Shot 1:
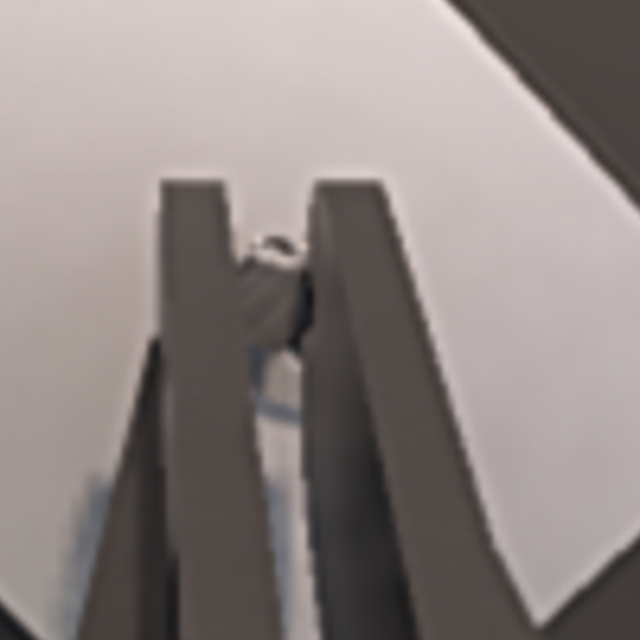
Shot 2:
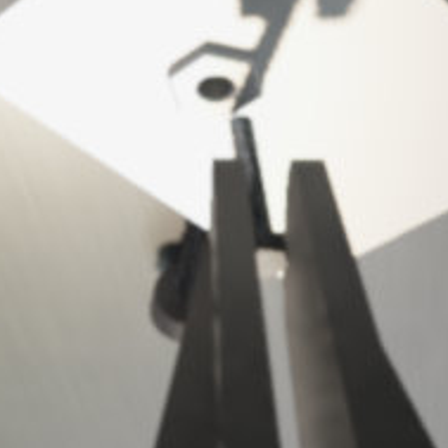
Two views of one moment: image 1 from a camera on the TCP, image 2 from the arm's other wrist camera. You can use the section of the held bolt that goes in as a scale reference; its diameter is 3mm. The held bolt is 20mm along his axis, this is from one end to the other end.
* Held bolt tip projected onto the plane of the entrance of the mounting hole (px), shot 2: [240, 117]
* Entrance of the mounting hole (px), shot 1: [319, 336]

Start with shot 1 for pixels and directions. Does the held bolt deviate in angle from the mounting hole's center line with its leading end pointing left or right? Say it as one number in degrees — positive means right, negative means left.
+5

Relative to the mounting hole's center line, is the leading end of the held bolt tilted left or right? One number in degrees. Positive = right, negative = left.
+5
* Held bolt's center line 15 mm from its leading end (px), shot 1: [267, 293]

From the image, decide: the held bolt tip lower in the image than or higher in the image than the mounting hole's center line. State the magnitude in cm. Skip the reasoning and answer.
Higher, 0.4 cm

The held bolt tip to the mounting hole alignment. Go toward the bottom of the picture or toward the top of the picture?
Down
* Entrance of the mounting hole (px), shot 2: [215, 89]
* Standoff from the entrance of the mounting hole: 0.1 cm
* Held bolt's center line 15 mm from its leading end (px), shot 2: [258, 228]

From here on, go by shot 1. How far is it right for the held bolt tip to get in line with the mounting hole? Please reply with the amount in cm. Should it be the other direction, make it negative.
+0.3

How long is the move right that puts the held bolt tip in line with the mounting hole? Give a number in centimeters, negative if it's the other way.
+0.3
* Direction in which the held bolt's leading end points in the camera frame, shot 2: [-0.10, -0.77, 0.63]
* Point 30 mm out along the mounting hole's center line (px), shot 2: [221, 328]
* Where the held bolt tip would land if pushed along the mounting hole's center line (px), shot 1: [272, 259]
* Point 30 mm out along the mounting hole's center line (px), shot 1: [379, 389]
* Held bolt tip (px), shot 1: [273, 260]

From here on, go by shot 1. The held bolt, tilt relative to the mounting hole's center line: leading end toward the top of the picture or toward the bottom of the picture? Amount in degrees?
Up, 3°
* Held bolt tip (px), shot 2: [240, 122]

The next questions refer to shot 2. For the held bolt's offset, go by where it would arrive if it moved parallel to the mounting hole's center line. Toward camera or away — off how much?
5 mm away from the camera.

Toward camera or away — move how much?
5 mm toward the camera.
